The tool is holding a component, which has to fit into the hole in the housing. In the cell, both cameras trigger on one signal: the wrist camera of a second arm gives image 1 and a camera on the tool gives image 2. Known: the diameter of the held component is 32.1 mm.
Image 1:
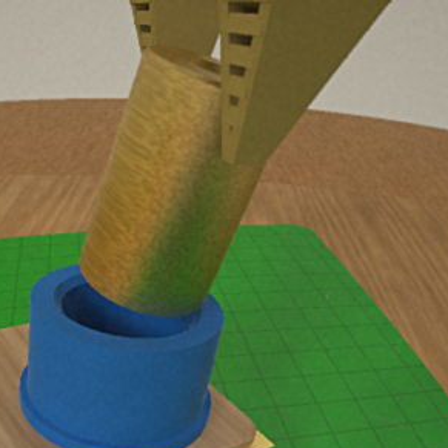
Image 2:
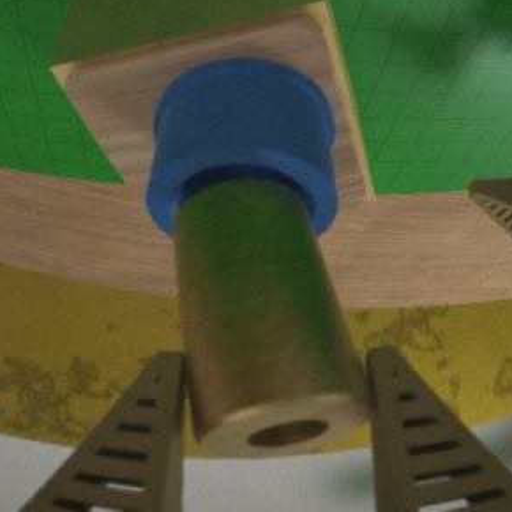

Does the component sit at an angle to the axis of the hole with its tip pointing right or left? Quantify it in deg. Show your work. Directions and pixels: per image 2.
Tip at (240, 226)
50 mm back along its center line: (285, 421)
If it were straight, that would be at (235, 433)
The difference has a component of 48.1 px right
At about 5.65 px/mm, that's 48.1 / 5.65 = 8.5 mm
Its rear end leans asin(8.5 / 50) = 10° that way, so its tip points left
Answer: 10 degrees left
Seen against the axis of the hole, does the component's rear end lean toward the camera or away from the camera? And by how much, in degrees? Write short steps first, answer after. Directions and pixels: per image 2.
If it were straight, the component would be seen about 56° from end-on
It's seen about 49° from end-on
Its rear end leans 56 - 49 = 7° toward the camera, so its tip points away from the camera
Answer: 7 degrees toward
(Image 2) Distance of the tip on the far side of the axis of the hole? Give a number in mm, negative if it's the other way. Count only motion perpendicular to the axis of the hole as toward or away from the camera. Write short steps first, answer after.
Image 2: tip at (240, 226), hole at (241, 211)
Image 1: tip at (143, 275), hole at (128, 300)
Let g be the gap along the axis, d the offset away from image 2's camera, and s the offset to the right in image 2
s ≈ -0.1 mm
In image 2 it looks 3.8 mm out along the axis: 0.81 g + 0.58 d = 3.8
In image 1 it looks 2.9 mm across the axis (right is positive): -0.96 d + 0.27 s = 2.9
Solving: g = 6.9 mm, d = -3.0 mm
Answer: -3.0
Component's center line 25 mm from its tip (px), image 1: (177, 184)
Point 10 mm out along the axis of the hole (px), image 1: (133, 263)
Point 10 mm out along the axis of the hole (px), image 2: (240, 244)
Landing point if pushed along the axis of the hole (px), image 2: (241, 203)
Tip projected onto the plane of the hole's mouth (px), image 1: (140, 300)
